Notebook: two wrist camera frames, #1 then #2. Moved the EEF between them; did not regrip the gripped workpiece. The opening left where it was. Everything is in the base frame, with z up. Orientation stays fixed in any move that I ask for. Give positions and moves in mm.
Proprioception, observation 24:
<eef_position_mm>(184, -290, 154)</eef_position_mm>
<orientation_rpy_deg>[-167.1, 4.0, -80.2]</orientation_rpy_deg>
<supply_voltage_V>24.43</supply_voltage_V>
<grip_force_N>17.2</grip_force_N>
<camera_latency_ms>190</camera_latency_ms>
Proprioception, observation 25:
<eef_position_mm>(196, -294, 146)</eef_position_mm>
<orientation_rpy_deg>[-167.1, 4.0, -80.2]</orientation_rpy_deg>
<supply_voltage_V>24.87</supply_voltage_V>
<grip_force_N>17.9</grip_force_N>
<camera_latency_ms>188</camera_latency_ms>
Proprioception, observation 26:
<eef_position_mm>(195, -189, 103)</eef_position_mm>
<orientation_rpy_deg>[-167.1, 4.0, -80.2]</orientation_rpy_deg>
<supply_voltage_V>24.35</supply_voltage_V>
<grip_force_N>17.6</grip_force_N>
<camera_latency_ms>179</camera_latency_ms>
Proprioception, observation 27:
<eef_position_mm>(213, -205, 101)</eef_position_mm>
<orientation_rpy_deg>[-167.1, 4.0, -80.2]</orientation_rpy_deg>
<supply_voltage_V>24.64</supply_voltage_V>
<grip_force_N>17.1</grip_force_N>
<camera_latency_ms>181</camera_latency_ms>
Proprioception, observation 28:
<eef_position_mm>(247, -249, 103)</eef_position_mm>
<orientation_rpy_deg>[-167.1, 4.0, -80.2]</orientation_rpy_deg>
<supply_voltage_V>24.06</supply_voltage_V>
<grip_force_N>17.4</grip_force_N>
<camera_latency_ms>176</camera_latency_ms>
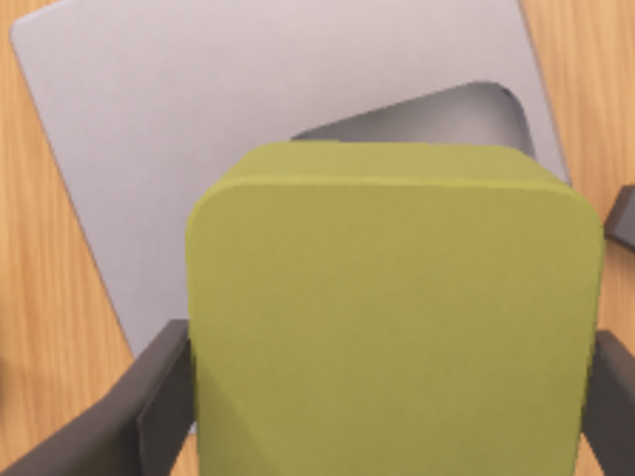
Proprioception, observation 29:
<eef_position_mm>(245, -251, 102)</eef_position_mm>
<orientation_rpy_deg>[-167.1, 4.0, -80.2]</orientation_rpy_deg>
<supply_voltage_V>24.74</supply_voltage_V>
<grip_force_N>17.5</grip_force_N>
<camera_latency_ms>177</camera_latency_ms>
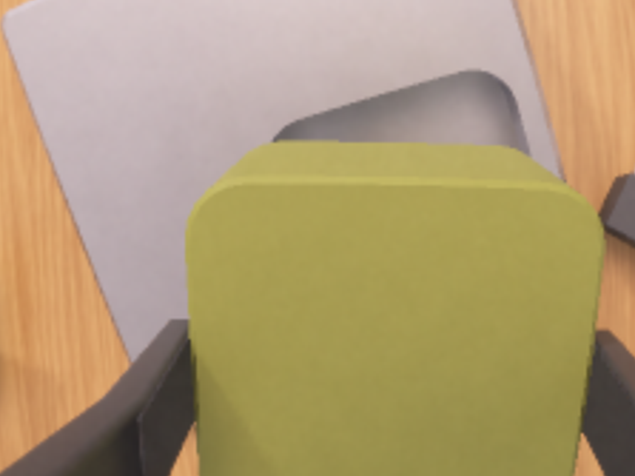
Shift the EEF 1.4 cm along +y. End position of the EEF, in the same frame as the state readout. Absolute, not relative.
(245, -237, 102)

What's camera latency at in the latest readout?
177 ms
